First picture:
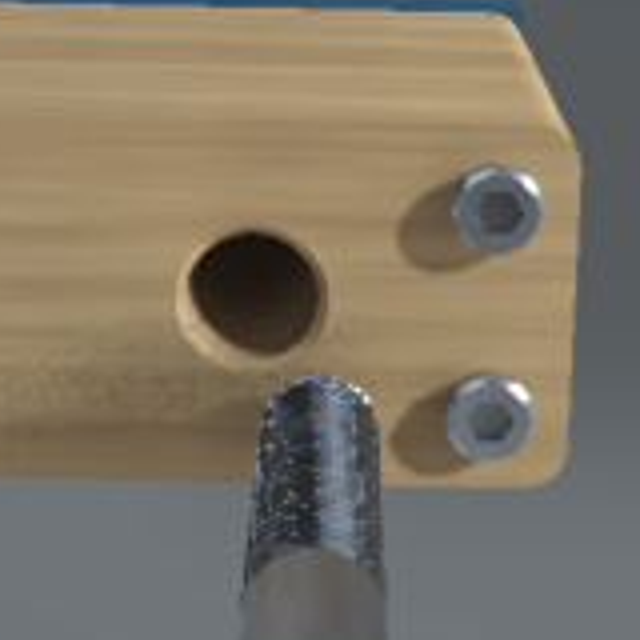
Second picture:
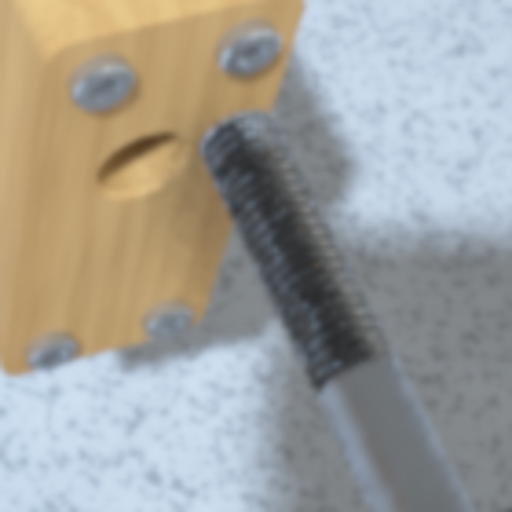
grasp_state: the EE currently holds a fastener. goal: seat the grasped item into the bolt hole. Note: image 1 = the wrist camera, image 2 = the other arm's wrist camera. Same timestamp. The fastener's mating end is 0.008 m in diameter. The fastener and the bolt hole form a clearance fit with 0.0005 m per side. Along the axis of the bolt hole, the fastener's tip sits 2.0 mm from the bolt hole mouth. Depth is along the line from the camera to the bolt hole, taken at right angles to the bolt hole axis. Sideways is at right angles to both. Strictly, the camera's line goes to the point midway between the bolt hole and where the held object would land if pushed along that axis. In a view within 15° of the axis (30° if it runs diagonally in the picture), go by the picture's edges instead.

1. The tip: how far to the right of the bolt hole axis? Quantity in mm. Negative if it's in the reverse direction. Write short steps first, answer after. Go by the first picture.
Tip at (319, 427), bolt hole at (251, 300)
Gap along the axis ≈ 2.0 mm
Pushed straight in, it lands at (319, 416)
Its miss has a component of 76.0 px to the right
Scale that way ≈ 14.76 px/mm
Offset = 76.0 / 14.76 = 5.1 mm
Answer: 5.1
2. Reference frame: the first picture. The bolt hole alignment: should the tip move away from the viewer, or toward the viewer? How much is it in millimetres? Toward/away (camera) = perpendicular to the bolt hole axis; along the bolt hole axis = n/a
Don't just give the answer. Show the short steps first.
The first picture: tip at (319, 427), bolt hole at (251, 300)
The second picture: tip at (235, 133), bolt hole at (142, 166)
Let g be the gap along the axis, d the offset away from the first picture's camera, and s the offset to the right in the first picture
s ≈ 5.1 mm
In the first picture it looks 7.9 mm out along the axis: 0.31 g + 0.95 d - 0.06 s = 7.9
In the second picture it looks 1.1 mm out along the axis: 0.86 g + 0.23 d - 0.47 s = 1.1
Solving: g = 1.9 mm, d = 8.0 mm
Answer: 8.0 mm toward
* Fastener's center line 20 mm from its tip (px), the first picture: (315, 548)
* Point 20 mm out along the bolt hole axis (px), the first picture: (237, 407)
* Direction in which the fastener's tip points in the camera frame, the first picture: [0.01, -0.20, 0.98]
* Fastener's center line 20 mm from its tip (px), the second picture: (318, 301)
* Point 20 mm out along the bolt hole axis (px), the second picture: (223, 331)
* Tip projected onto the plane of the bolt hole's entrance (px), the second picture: (227, 118)
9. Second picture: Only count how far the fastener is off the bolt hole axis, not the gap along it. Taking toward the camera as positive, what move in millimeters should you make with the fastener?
-0.8 mm
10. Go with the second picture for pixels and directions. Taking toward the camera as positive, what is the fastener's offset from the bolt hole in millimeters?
0.8 mm
